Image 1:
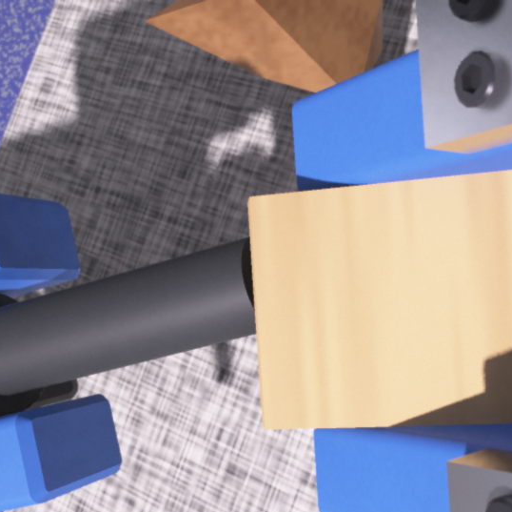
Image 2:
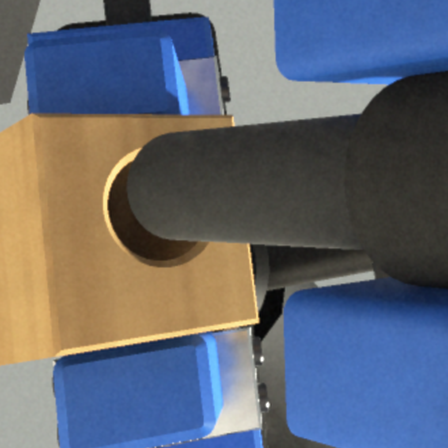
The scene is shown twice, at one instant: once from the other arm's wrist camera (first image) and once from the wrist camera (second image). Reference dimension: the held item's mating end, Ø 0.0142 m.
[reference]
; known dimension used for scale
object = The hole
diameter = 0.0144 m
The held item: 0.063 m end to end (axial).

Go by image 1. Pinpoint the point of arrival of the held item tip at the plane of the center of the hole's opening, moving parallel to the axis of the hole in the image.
(291, 280)
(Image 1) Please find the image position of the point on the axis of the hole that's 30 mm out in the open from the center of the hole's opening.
(114, 306)
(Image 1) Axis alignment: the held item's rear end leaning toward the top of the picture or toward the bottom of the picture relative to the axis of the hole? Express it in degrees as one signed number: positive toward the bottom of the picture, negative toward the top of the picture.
10
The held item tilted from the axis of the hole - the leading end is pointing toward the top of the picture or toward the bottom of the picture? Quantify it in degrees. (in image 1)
Up, 10°
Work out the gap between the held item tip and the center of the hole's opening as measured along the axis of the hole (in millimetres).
4 mm
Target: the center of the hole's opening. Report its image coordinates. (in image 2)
(163, 205)
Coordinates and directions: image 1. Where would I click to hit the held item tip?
(267, 281)
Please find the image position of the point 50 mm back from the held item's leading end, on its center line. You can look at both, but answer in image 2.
(439, 179)
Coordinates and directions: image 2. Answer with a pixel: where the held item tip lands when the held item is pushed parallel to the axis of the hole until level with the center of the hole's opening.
(164, 190)
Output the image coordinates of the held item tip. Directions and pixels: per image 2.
(178, 185)
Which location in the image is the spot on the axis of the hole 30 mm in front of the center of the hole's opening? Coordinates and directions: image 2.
(290, 160)
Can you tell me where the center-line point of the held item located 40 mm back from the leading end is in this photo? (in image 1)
(43, 341)
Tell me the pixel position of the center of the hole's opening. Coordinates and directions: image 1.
(293, 293)
